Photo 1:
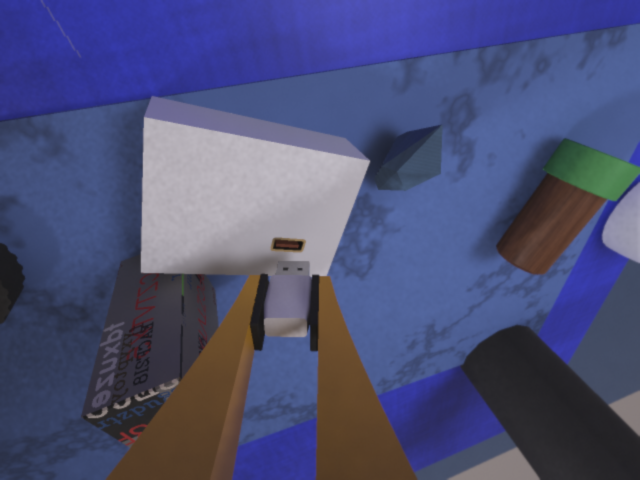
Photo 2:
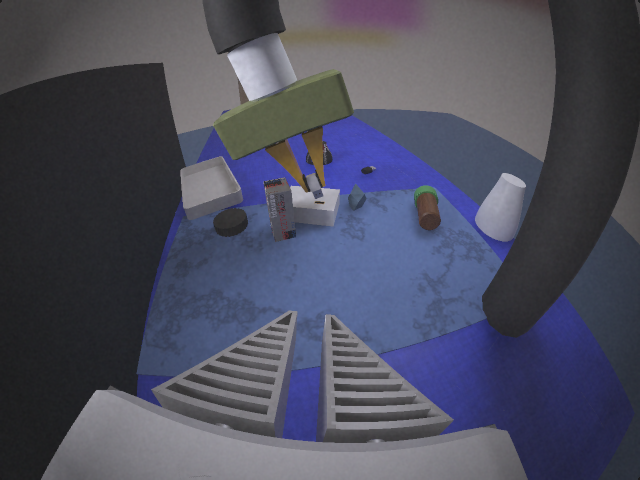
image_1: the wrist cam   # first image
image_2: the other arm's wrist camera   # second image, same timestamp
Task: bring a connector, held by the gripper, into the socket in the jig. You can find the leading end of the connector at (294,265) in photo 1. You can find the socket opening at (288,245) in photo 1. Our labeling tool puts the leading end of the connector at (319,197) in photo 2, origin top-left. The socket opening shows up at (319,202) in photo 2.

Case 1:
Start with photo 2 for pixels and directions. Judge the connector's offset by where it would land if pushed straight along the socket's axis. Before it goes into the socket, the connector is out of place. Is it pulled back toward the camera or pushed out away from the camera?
Pulled back
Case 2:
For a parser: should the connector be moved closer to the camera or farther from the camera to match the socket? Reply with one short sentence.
It should be moved farther from the camera.
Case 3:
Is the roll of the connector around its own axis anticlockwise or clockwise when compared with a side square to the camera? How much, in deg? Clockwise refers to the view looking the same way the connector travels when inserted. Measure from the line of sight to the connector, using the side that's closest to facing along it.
Hard to tell from this view: probably between 50° clockwise and 1° clockwise. I'd look again from closer, or from another side.
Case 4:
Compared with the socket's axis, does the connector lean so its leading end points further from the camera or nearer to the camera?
Nearer
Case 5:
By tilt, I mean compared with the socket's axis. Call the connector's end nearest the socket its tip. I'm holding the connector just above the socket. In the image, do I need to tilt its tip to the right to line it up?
No
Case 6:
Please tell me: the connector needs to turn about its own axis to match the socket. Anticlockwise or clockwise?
Clockwise
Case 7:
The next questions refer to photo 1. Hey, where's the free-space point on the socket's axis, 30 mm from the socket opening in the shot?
(308,296)
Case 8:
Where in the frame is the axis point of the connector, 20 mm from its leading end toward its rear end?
(289,299)
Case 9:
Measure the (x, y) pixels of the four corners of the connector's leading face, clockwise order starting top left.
(278,260), (309,260), (309,270), (278,270)
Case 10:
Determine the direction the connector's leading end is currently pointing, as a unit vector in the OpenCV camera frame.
[0.01, -0.49, 0.87]
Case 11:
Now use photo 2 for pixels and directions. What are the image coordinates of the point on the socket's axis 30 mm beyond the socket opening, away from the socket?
(319,183)
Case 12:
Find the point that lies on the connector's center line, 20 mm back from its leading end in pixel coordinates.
(314,184)
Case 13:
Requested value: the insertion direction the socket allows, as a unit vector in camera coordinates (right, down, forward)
[0.02, 0.75, 0.66]
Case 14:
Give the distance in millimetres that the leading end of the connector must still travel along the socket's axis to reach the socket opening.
10.1 mm
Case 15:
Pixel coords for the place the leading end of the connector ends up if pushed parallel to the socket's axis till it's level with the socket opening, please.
(319,203)
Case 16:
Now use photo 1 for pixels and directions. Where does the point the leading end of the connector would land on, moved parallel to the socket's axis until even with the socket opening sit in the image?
(288,250)
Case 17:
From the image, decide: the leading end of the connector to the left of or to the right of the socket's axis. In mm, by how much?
0.8 mm left
